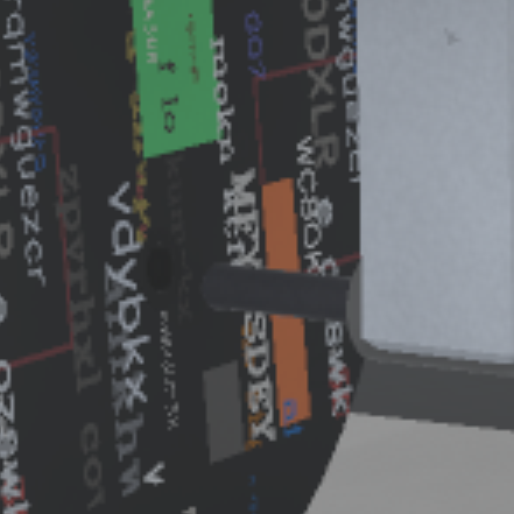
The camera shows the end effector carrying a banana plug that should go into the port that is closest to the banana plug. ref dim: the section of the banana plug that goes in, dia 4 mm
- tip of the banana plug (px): [210, 285]
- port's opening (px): [159, 268]
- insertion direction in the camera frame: [-0.85, 0.02, 0.52]
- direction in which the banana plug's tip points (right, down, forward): [-0.81, -0.06, 0.58]
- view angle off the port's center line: 57.5°
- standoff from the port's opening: 2.2 mm
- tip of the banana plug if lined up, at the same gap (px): [180, 268]
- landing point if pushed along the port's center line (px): [190, 285]
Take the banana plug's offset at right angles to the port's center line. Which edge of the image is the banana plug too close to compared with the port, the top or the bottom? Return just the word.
bottom
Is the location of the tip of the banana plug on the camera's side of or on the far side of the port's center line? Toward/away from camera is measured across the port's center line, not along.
far side
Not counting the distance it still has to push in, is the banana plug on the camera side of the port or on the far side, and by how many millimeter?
On the far side, 5.0 mm.
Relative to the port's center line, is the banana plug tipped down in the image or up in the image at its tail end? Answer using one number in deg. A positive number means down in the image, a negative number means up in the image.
4.5
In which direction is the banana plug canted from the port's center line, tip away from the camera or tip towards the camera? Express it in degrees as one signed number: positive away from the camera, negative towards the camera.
4.2
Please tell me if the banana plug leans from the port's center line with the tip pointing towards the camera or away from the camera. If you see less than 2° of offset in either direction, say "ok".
away
